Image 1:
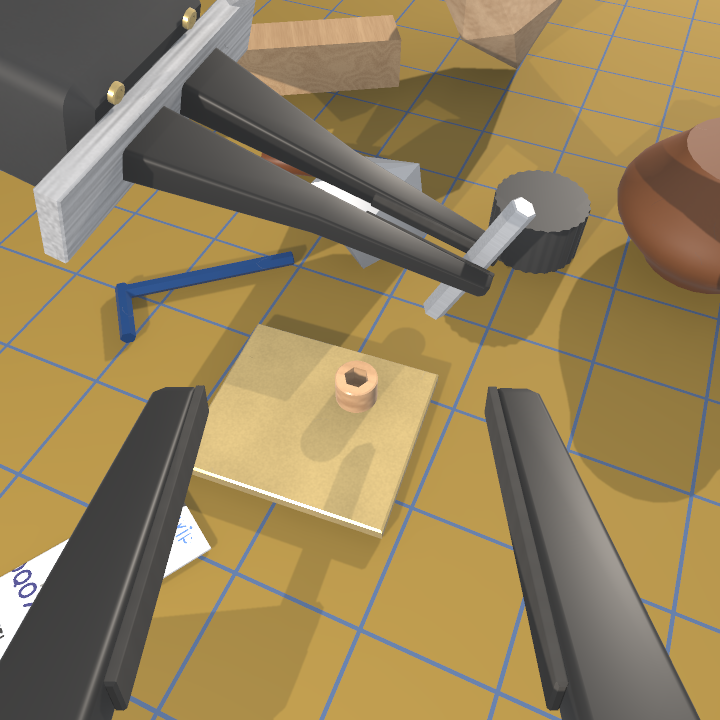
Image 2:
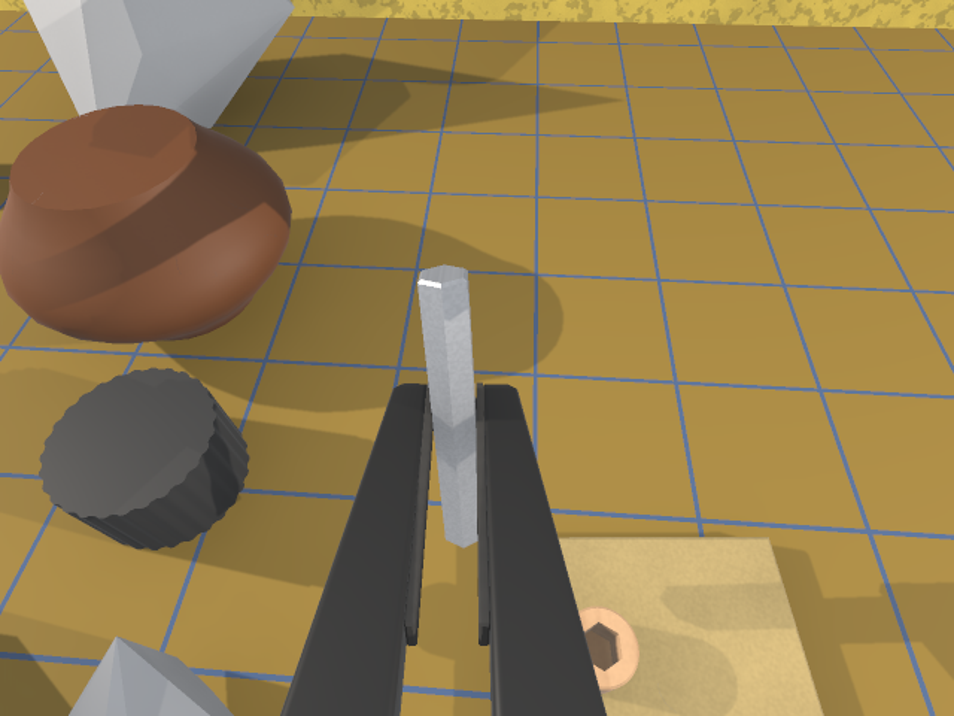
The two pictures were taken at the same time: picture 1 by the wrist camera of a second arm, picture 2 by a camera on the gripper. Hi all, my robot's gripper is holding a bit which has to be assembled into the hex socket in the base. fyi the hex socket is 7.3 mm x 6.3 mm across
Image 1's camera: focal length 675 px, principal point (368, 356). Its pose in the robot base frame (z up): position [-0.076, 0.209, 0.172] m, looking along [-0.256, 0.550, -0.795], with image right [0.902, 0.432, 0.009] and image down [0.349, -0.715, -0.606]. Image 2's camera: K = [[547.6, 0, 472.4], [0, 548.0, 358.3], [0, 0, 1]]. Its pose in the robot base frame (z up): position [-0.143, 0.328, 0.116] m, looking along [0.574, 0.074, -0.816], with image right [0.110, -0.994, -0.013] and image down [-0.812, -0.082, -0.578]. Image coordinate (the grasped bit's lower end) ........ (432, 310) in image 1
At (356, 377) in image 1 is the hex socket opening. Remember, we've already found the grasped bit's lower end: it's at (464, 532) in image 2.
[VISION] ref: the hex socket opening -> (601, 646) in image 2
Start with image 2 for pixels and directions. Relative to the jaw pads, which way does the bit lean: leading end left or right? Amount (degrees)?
3° right
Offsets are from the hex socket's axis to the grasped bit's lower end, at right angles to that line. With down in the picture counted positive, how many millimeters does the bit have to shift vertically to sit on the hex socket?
15.4 mm
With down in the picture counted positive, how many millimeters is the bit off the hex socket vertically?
-15.4 mm
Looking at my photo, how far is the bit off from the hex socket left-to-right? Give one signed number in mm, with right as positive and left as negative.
-22.5 mm
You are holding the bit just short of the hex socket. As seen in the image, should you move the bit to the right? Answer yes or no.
Yes
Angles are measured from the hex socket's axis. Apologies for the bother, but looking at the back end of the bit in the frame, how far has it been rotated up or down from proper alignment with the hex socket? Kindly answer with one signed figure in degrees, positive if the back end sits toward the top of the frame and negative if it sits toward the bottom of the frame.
+24°
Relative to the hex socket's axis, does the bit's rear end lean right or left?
Left
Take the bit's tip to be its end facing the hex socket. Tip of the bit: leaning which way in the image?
Right
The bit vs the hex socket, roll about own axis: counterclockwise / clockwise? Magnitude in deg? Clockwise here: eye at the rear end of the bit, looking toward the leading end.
0°
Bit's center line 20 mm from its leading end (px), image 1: (468, 270)
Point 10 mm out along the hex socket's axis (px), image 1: (356, 355)
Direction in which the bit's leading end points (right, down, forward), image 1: [-0.40, 0.48, 0.78]
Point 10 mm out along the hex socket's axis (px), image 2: (613, 636)
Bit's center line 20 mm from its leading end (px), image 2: (456, 438)
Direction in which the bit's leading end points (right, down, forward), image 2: [0.05, 0.86, 0.52]
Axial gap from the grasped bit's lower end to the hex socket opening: 10.7 mm
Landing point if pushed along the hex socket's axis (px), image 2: (465, 551)
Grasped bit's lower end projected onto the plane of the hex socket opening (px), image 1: (429, 333)
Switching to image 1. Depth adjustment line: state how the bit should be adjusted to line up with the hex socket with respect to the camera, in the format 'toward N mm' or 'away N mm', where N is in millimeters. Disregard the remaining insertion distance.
toward 17.7 mm
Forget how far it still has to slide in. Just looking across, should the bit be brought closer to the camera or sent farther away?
closer
